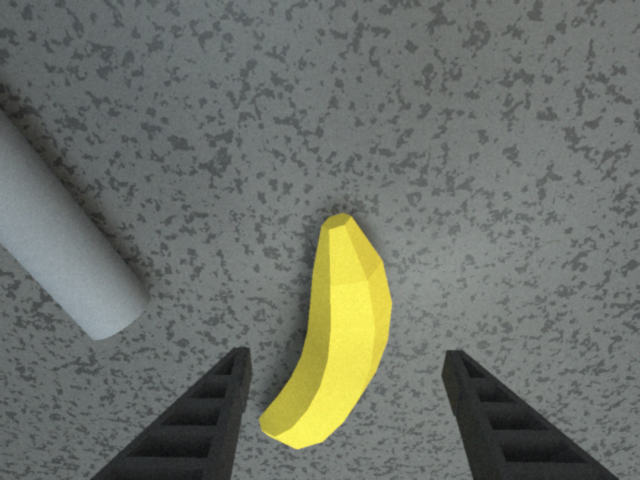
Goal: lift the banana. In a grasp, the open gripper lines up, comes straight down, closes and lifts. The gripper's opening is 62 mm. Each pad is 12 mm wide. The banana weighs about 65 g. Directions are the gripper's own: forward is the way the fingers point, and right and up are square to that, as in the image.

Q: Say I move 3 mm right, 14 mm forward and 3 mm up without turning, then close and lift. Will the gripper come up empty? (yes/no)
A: yes

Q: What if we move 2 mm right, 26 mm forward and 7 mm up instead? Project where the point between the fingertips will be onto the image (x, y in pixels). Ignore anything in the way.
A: (349, 296)
